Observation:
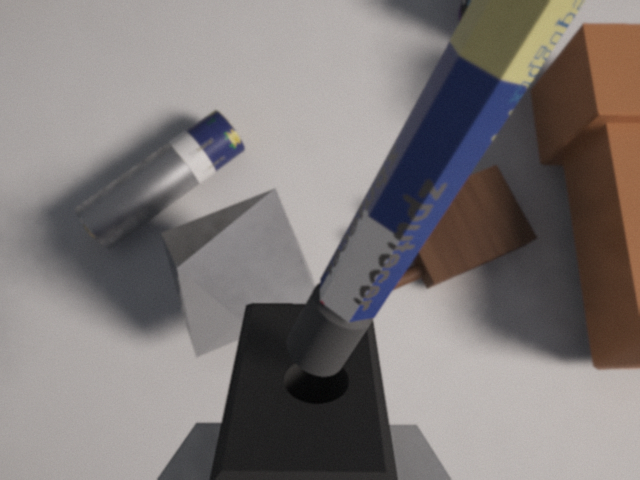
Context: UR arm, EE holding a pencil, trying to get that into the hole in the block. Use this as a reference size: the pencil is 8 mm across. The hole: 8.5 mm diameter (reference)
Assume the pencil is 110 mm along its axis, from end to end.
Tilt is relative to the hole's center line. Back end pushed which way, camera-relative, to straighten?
Away from the camera.
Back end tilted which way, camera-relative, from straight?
Toward the camera.
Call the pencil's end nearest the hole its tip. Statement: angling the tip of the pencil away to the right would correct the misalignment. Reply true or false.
true
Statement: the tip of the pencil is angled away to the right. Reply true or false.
false
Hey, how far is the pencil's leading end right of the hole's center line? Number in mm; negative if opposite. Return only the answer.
-0.6
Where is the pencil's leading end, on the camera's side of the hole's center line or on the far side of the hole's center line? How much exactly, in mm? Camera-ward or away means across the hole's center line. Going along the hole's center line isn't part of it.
far side, 1.9 mm
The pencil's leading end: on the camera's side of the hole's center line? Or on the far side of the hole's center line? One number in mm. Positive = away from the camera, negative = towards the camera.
1.9
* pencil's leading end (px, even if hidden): [312, 355]
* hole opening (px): [316, 380]
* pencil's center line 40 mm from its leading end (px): [481, 74]
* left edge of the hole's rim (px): [284, 379]
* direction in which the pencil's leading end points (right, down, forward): [-0.38, 0.74, 0.55]
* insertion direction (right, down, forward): [-0.02, 0.89, 0.46]
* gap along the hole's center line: 2.5 mm
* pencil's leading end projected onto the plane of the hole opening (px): [312, 370]
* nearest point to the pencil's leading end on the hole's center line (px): [316, 364]
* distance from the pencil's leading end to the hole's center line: 1.9 mm
